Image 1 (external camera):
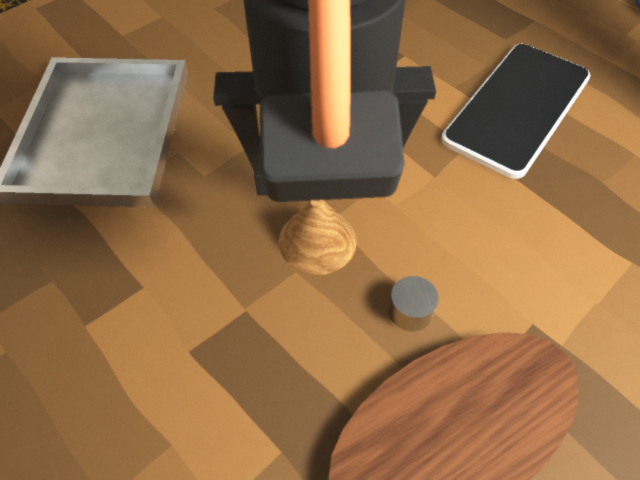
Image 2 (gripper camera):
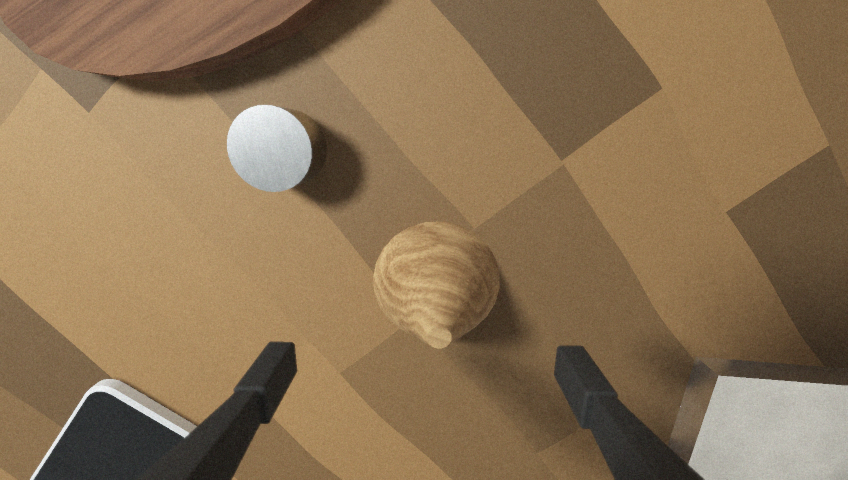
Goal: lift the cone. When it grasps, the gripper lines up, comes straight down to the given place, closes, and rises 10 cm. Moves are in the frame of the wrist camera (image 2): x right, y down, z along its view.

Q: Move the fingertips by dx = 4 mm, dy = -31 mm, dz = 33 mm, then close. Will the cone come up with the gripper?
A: No.

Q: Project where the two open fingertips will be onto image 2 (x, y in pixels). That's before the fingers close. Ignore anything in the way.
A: (339, 238) and (532, 240)
